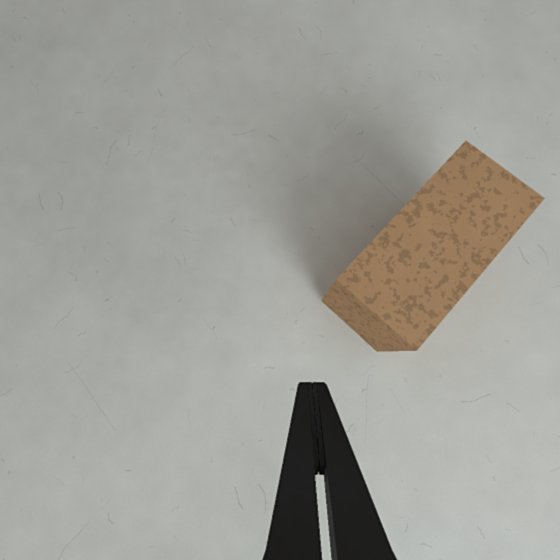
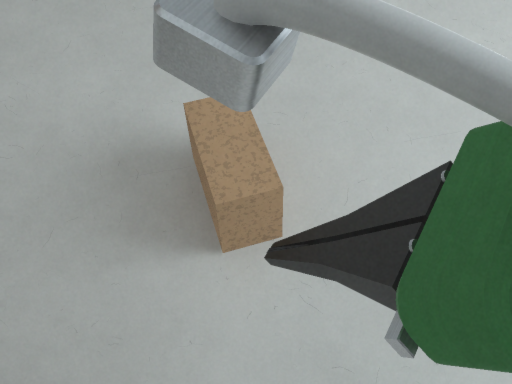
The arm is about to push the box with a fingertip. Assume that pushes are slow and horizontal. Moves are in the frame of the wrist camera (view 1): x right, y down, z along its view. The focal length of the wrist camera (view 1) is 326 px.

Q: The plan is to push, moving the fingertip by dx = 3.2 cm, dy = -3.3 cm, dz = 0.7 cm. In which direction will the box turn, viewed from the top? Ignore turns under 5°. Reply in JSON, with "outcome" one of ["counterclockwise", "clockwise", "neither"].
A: {"outcome": "neither"}

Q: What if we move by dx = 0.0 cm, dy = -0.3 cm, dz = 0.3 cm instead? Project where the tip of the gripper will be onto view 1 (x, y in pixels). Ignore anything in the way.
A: (311, 376)

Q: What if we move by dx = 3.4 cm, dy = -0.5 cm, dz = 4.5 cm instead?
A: (370, 346)

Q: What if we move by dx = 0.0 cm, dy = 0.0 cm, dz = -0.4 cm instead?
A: (312, 390)

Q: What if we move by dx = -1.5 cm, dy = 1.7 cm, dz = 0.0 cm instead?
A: (272, 432)

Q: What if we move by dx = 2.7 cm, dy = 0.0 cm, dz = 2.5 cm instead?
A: (366, 367)

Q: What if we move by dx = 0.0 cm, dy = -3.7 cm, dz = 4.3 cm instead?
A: (303, 285)
